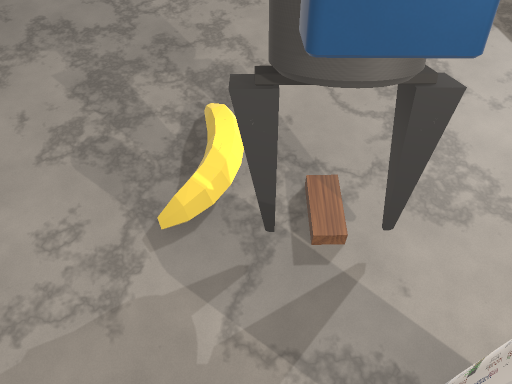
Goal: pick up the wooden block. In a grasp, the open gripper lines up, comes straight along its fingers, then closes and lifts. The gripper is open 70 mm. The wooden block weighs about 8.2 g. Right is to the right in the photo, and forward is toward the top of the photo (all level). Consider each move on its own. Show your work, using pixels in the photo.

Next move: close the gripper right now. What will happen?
Open fingertips: [274, 230] and [382, 228]
Their height above the table: 16 mm
Way in: clear.
Between the pads: nothing. They close 3 mm short of it.
Answer: The fingers miss it, and close on air.

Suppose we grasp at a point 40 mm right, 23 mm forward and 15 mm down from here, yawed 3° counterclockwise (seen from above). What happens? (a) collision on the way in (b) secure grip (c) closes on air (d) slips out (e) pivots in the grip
Open fingertips: [329, 214] and [427, 209]
Their height above the table: 1 mm
Way in: a finger hits the wooden block at [330, 197].
Answer: a
